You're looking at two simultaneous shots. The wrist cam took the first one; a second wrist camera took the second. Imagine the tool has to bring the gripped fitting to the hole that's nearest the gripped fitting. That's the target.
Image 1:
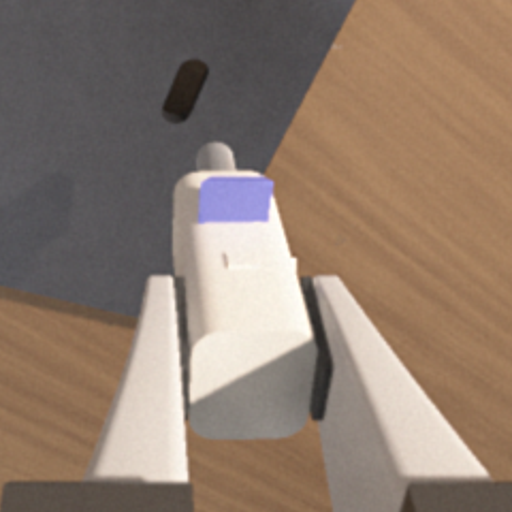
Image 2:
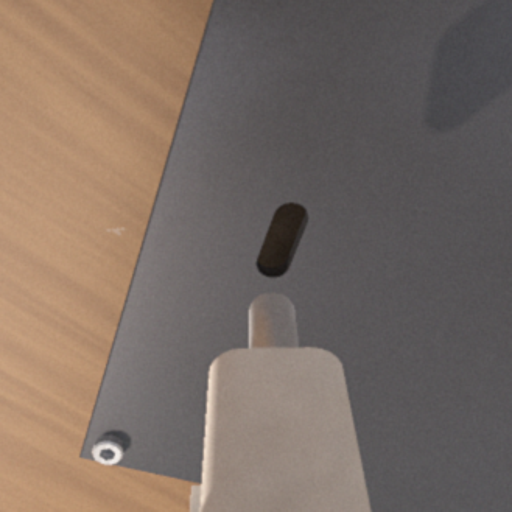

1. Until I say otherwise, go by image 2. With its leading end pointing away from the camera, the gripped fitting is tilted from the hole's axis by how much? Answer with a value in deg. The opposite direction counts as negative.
-3

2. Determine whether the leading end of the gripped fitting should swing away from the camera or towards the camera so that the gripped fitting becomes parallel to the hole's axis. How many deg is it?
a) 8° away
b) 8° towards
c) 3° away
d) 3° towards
c

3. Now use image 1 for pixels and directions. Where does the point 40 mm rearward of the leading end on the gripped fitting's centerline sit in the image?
(244, 351)

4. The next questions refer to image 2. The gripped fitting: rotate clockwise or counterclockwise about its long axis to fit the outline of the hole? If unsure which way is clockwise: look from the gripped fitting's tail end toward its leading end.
Clockwise

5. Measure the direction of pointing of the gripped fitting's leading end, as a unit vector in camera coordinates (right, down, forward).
[0.01, -0.41, 0.91]

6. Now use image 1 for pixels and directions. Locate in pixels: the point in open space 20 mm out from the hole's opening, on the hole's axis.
(191, 149)

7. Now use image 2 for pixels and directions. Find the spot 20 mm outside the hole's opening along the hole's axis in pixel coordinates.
(291, 311)

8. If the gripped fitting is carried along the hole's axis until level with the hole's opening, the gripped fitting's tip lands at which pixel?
(263, 235)

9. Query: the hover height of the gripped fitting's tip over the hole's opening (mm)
27 mm

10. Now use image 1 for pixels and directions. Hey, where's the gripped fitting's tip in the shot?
(212, 178)

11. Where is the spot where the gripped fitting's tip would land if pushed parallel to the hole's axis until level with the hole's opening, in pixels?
(201, 97)

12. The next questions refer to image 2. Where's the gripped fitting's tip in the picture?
(271, 336)

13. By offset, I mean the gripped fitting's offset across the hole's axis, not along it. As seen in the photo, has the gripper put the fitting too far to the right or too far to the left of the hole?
It has put it too far to the left.

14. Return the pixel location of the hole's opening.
(281, 241)

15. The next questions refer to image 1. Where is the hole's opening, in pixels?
(184, 91)

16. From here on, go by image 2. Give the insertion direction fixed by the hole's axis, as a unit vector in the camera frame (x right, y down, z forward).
[-0.01, -0.36, 0.93]

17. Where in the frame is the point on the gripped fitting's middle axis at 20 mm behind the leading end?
(279, 470)

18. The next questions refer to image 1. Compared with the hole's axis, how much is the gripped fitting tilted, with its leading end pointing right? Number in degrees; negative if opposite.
-1

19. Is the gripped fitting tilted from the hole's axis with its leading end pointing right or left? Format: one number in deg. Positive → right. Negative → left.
-1
